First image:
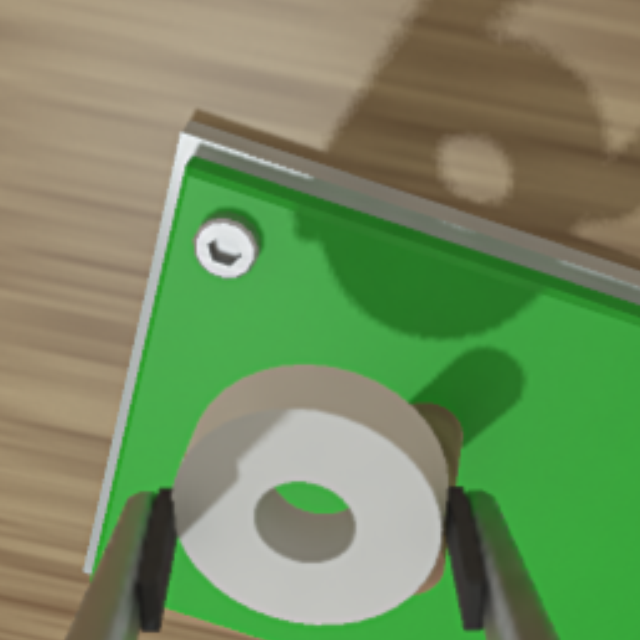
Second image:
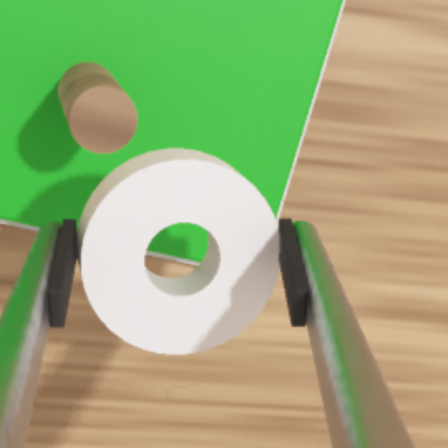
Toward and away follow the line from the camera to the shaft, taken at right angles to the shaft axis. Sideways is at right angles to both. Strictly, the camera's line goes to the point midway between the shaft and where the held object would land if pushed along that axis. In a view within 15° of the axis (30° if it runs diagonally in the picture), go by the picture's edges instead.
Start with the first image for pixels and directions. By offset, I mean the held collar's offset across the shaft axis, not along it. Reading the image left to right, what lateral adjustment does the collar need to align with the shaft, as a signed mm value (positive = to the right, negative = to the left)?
+8.3 mm
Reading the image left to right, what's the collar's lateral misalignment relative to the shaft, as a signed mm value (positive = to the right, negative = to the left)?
-8.3 mm
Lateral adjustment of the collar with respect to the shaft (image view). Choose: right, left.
Right
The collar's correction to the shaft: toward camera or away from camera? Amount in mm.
Away from camera, 11.1 mm.
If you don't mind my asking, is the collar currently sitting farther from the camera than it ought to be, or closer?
closer
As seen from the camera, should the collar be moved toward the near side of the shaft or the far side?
far
